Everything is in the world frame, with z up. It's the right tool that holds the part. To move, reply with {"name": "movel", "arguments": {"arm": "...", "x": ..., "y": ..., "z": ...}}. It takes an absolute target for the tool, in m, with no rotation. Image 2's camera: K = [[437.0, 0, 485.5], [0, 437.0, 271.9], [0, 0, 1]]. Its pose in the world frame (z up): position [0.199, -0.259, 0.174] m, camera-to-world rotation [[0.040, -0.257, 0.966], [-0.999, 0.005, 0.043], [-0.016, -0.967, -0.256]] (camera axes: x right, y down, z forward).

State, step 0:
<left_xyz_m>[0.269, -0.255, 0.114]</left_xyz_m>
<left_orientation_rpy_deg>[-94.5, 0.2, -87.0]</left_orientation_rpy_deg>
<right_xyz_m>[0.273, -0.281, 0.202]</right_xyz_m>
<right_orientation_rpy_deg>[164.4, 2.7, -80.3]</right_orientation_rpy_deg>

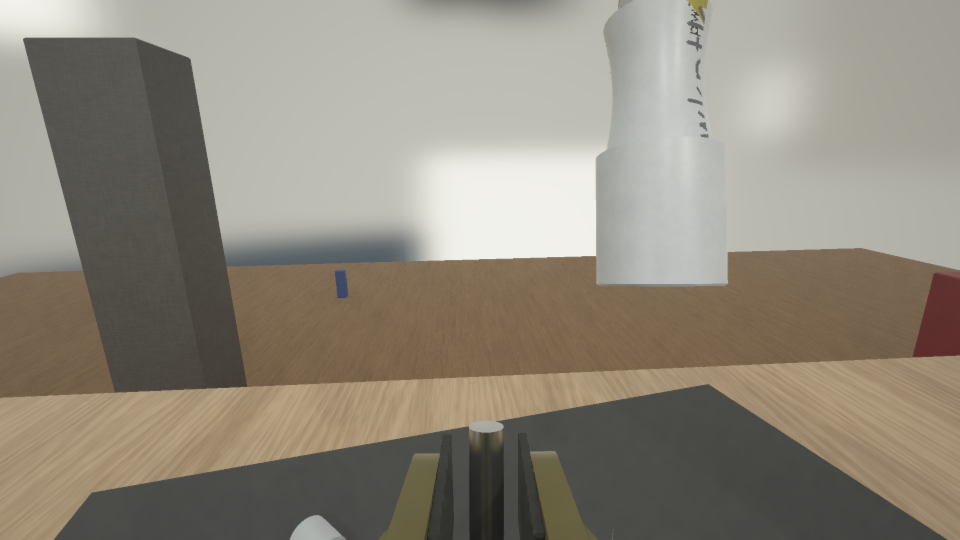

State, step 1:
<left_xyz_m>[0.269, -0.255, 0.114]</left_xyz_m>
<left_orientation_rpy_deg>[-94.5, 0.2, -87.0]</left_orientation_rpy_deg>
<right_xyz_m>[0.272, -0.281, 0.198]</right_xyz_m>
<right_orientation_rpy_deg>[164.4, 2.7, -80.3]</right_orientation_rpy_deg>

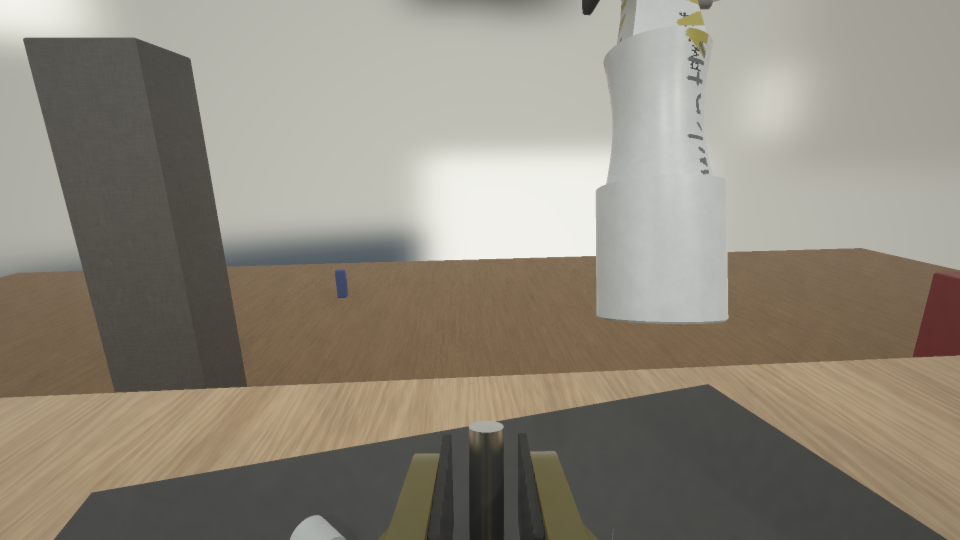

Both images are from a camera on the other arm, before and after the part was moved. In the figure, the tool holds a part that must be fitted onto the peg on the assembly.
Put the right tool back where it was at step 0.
{"name": "movel", "arguments": {"arm": "right", "x": 0.273, "y": -0.281, "z": 0.202}}
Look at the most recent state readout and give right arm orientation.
[164.4, 2.7, -80.3]
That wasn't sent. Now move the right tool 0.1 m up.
{"name": "movel", "arguments": {"arm": "right", "x": 0.272, "y": -0.281, "z": 0.298}}
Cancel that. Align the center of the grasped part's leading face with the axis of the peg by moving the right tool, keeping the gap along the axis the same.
{"name": "movel", "arguments": {"arm": "right", "x": 0.283, "y": -0.256, "z": 0.195}}
